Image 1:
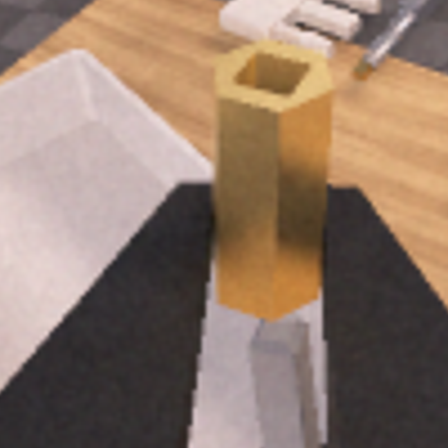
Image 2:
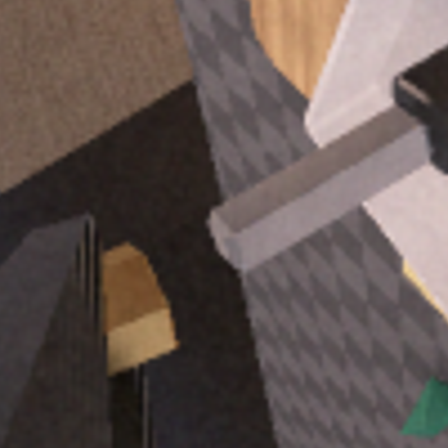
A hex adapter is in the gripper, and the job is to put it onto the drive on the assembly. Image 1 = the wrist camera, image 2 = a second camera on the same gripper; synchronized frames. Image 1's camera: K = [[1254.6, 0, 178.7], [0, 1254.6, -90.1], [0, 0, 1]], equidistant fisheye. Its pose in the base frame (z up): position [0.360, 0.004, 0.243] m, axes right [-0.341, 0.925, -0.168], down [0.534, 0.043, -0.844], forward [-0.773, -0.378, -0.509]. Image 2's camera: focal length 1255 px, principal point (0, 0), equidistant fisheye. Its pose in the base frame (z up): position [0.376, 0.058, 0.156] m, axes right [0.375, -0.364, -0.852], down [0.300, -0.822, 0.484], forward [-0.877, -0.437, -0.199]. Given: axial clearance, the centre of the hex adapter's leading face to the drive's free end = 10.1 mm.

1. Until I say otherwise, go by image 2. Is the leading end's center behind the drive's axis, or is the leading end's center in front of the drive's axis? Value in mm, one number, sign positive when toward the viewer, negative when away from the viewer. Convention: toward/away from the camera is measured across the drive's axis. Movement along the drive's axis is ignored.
1

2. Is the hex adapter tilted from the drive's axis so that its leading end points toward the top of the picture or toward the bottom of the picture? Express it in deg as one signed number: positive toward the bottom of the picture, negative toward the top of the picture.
6

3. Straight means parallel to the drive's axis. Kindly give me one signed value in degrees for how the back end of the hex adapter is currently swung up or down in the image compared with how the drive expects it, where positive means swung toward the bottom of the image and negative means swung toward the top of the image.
-6°
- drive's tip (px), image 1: (277, 330)
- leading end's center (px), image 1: (265, 282)
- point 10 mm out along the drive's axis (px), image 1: (270, 273)
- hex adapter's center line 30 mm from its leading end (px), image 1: (272, 79)
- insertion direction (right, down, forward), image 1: [0.14, 0.89, 0.44]
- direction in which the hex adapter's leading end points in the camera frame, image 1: [0.02, 0.89, 0.45]
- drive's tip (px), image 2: (220, 245)
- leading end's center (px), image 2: (153, 294)
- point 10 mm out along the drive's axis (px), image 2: (148, 286)
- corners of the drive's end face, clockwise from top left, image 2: (205, 219), (224, 240), (235, 271), (217, 249)
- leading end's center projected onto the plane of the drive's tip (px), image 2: (227, 252)
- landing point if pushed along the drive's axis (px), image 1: (273, 340)
